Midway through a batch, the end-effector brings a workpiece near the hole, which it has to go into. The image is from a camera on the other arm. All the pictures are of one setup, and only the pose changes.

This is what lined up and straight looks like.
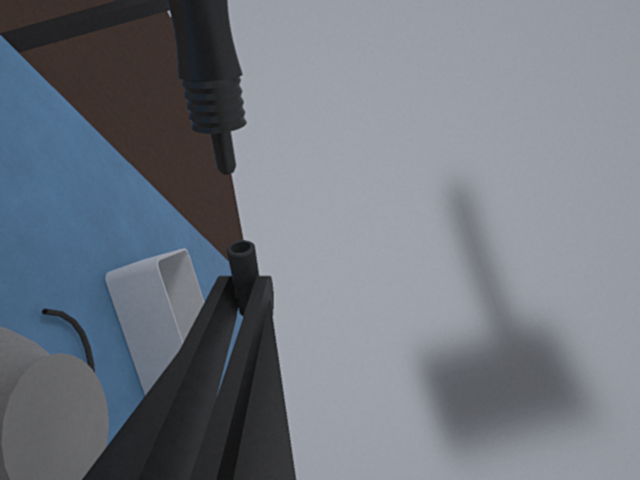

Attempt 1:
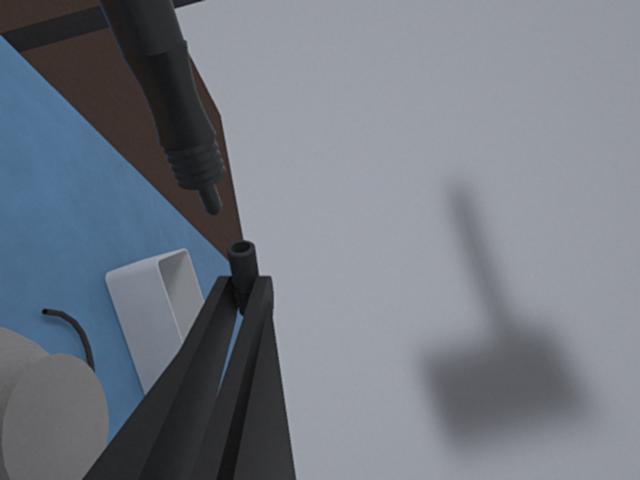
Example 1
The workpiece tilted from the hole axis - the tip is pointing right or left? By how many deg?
right, 7 degrees
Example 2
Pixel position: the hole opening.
[240, 247]
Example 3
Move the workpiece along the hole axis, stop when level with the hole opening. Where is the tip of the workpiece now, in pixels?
[220, 239]
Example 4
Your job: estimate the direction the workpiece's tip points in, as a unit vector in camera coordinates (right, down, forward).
[0.11, 0.73, 0.67]
